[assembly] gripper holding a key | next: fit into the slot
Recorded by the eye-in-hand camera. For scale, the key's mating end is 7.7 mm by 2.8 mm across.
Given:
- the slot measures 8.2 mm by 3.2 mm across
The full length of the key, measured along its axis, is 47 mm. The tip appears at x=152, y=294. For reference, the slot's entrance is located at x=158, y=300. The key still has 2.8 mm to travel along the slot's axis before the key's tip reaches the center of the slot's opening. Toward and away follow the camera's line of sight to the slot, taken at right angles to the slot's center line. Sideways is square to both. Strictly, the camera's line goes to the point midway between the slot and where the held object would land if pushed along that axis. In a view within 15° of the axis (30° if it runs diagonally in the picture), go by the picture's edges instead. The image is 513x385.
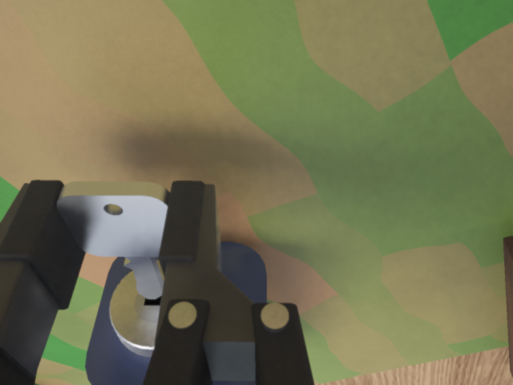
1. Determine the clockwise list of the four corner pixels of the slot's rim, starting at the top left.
x=145, y=295, x=173, y=295, x=171, y=305, x=143, y=305
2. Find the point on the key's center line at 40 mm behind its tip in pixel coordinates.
x=118, y=209
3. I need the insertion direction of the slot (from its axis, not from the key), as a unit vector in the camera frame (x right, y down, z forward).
[0.00, 0.66, 0.75]
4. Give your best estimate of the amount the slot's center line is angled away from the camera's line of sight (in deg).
30 degrees
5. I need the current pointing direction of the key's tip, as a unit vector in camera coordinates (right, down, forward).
[0.00, 0.64, 0.77]
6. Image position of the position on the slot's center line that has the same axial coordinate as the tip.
x=157, y=295
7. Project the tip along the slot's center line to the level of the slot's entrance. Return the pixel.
x=154, y=299
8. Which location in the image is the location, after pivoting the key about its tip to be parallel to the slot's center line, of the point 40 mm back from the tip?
x=118, y=206
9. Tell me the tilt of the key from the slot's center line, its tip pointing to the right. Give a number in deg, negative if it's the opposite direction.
1
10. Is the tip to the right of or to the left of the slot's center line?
Left
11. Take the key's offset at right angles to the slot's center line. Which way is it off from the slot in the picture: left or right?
Left
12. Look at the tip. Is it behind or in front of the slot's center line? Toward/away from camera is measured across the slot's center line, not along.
Behind
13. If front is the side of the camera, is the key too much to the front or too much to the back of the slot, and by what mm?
Too much to the back, 1 mm.
